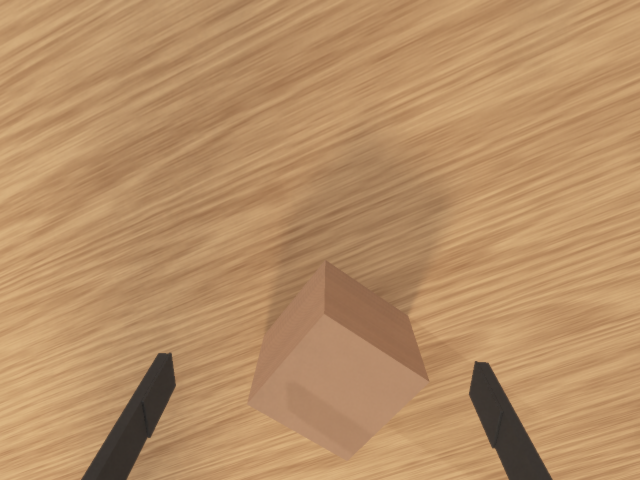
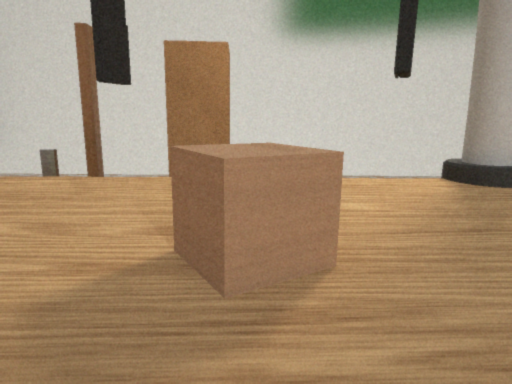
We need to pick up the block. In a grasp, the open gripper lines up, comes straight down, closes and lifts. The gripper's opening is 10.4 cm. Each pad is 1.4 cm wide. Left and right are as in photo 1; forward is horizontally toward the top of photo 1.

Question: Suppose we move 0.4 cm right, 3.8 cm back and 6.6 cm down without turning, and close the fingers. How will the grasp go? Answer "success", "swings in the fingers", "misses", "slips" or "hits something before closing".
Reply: success

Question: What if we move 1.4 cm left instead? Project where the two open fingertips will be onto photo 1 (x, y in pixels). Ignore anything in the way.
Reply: (134, 368) and (431, 377)

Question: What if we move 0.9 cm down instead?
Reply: (182, 353) and (464, 361)

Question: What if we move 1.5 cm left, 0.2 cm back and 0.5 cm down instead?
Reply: (137, 364) and (423, 372)

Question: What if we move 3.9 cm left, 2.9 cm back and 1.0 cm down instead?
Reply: (95, 411) and (355, 419)
